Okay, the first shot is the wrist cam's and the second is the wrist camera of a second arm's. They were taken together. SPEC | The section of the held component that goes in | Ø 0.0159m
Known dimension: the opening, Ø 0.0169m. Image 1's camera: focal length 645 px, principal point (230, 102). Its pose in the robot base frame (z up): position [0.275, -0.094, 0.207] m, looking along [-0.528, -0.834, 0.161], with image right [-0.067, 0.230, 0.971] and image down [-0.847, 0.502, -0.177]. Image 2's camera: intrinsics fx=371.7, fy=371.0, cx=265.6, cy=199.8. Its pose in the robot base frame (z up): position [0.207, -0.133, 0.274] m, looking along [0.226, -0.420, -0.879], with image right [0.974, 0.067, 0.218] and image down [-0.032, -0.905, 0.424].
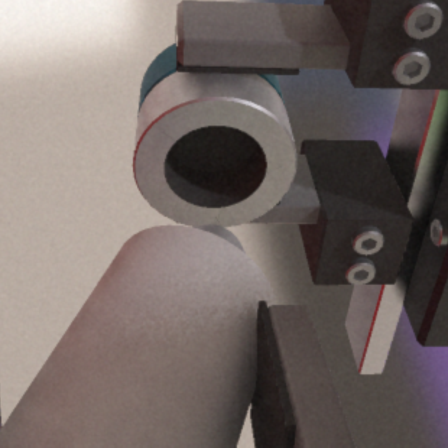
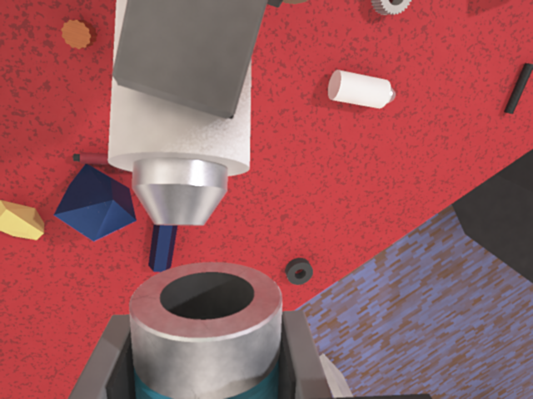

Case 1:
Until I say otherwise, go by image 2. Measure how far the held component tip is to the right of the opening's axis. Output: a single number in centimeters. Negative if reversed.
-0.46

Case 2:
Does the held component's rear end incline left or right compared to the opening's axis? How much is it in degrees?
3.1° right

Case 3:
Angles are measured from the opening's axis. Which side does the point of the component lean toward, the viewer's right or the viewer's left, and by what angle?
The viewer's left, 3.1°

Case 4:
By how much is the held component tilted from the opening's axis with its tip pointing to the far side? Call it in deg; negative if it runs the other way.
-20.7

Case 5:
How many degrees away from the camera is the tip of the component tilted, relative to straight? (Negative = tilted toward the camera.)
-20.7°
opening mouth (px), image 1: (215, 168)
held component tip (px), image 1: (216, 246)
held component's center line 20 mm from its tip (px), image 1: (165, 351)
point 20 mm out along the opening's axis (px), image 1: (222, 258)
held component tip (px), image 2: (179, 224)
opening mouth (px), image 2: (207, 292)
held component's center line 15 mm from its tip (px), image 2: (182, 138)
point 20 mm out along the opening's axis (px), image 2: (206, 185)
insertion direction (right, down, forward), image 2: [-0.03, 0.96, 0.27]
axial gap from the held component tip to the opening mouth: 1.29 cm
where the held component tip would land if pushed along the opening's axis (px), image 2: (181, 292)
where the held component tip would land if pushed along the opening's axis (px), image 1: (212, 190)
